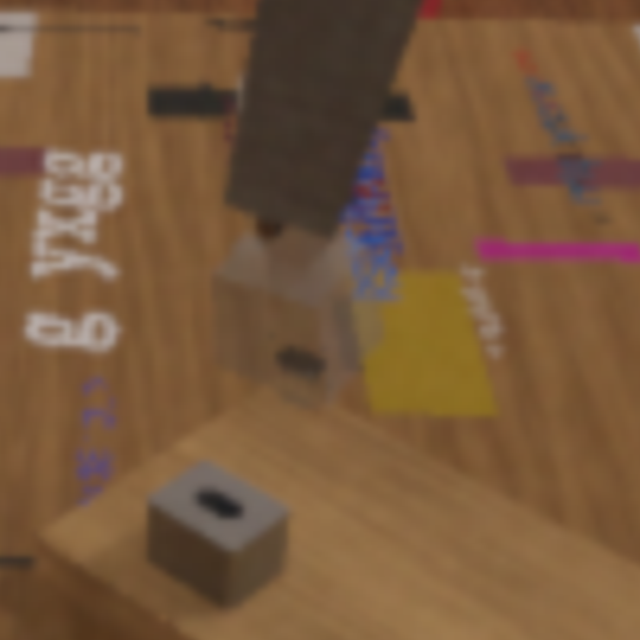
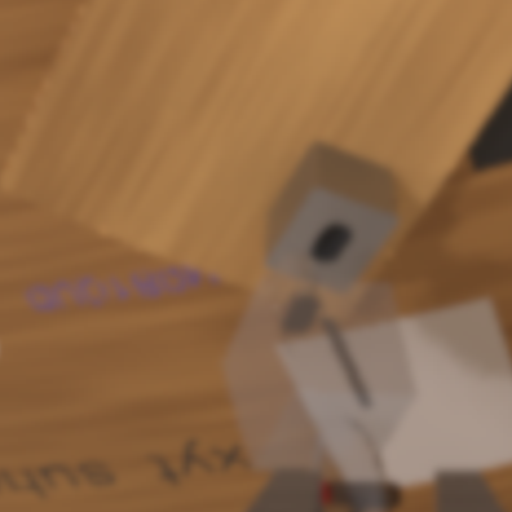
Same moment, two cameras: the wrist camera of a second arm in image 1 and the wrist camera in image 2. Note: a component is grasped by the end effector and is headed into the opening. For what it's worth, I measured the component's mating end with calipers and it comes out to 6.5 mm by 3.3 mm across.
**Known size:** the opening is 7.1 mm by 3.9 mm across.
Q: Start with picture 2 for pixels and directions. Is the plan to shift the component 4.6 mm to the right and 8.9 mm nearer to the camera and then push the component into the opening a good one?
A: No. That move goes the wrong way. Swing the component's back end 11 deg to the left and 6 deg nearer to the camera, pivoting on its tip. Roll it 8 deg clockwise, as seen from its back end. Shift the component 4.6 mm to the right and 8.9 mm further from the camera. Then push it straight in.

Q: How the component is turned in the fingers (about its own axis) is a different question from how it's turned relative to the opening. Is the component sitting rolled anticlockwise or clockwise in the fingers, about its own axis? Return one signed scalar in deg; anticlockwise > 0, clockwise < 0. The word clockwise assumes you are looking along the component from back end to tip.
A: -21

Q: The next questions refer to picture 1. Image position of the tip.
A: [304, 398]

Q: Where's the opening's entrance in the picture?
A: [218, 503]

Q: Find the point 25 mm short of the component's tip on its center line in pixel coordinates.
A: [289, 240]

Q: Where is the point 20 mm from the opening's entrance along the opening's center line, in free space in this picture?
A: [226, 375]

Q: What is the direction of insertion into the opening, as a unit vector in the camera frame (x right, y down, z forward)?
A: [-0.02, 0.81, 0.58]

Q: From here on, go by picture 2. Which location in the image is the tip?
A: [290, 272]

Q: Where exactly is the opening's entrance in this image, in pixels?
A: [330, 243]

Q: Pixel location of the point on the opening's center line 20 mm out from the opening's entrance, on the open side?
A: [334, 355]

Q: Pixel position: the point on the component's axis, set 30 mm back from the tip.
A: [351, 497]

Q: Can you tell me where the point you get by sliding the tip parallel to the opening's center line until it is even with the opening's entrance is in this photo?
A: [291, 188]

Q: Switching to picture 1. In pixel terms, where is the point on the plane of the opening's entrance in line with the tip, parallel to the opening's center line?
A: [295, 495]
